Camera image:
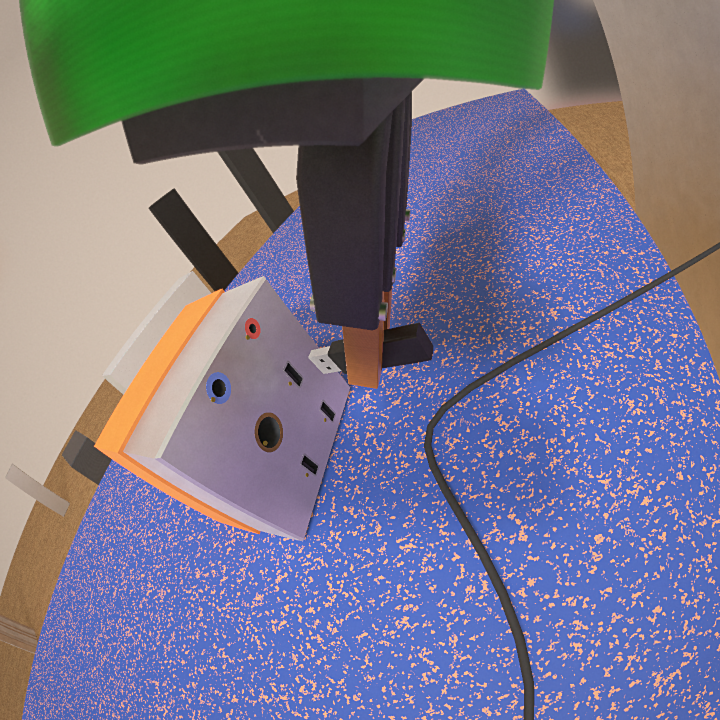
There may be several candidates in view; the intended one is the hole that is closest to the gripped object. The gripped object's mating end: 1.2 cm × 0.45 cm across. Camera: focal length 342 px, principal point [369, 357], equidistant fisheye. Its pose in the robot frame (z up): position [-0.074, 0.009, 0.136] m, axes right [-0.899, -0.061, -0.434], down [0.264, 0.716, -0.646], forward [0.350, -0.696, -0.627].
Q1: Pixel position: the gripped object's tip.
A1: [317, 362]
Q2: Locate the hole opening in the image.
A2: [293, 374]
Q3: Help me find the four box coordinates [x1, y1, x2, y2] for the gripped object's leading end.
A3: [307, 349, 326, 374]
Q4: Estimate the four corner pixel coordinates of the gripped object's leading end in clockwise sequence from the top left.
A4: [311, 349], [326, 366], [323, 374], [307, 357]
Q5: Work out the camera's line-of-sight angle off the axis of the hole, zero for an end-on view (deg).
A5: 49 deg
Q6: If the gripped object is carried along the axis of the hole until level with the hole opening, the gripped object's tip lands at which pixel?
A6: [292, 366]
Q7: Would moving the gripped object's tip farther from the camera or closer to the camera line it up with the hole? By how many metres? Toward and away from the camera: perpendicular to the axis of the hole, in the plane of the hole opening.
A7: 0.0000 m
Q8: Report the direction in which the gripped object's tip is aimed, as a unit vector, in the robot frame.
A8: [0.98, -0.21, -0.07]
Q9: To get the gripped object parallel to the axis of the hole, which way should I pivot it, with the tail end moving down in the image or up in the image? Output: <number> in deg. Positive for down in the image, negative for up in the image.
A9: 1
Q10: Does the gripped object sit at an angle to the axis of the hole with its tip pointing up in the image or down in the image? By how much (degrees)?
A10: down, 1 deg
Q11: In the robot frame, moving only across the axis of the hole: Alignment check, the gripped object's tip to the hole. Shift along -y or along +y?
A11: +y
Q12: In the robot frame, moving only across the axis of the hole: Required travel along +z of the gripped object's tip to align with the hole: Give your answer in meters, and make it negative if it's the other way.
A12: -0.0029
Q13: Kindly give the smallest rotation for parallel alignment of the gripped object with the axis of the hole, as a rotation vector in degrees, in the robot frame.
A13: [-1, -4, 2]
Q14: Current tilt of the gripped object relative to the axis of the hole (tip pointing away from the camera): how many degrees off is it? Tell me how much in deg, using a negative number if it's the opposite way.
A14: 4
